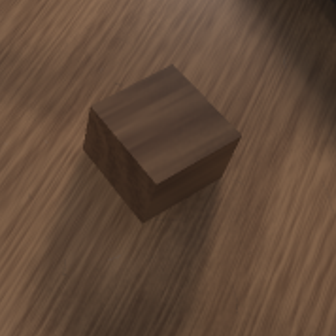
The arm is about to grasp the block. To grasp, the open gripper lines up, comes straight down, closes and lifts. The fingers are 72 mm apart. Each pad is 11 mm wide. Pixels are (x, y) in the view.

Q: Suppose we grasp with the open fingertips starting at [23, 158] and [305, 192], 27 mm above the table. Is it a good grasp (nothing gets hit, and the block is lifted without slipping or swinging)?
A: No
